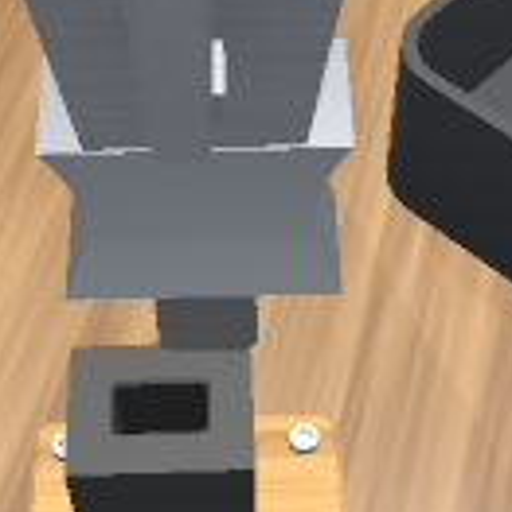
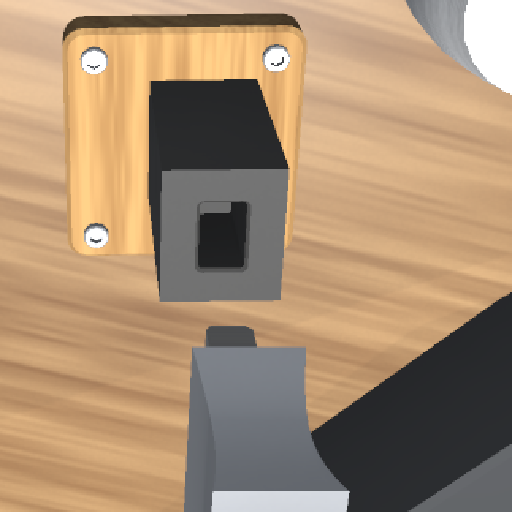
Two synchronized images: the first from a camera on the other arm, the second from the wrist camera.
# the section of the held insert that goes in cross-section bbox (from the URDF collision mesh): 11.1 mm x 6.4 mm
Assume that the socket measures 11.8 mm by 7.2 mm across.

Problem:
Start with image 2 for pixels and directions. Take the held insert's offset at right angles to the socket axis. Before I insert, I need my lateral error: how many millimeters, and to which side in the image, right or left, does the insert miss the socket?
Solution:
3 mm, left

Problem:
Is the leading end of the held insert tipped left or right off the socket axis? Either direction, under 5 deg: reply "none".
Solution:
none

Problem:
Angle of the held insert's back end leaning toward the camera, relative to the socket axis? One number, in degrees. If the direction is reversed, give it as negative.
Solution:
0

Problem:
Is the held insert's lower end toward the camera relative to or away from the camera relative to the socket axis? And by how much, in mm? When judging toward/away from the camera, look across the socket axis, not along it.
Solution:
away, 6 mm

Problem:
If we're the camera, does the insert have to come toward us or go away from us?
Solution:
toward us
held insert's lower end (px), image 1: (208, 331)
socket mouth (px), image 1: (160, 406)
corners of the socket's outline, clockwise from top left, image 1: (113, 383), (206, 380), (207, 429), (112, 432)
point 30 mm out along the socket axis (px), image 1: (143, 267)
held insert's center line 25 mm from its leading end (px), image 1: (200, 195)
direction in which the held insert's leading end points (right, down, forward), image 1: [0.02, 0.58, 0.82]
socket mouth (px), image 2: (222, 237)
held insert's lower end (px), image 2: (226, 352)
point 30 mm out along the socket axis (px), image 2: (250, 364)
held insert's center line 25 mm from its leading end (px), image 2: (251, 487)
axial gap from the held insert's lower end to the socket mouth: 19 mm
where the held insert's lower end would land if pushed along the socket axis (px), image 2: (211, 274)
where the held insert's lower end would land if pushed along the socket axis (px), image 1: (213, 414)
